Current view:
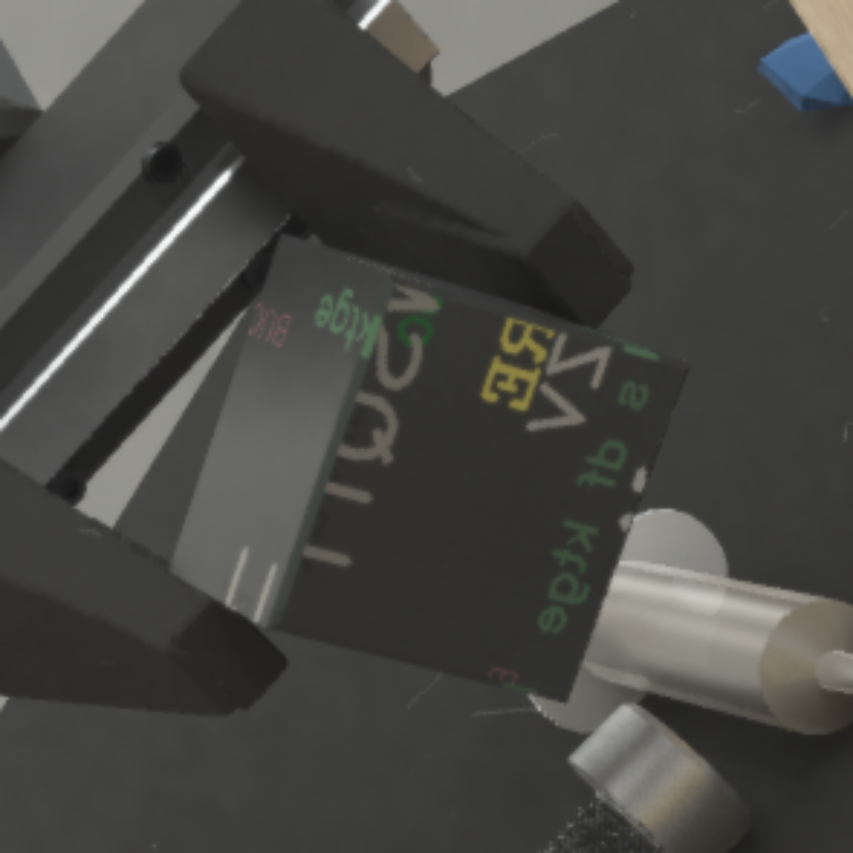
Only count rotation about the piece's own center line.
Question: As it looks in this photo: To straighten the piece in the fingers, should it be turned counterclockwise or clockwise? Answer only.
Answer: clockwise
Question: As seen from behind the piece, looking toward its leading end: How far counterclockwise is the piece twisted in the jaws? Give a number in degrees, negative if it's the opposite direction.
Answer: -27.2
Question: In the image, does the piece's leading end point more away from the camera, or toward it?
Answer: toward
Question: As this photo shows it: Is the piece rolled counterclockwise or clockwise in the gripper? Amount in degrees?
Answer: counterclockwise, 27.2°
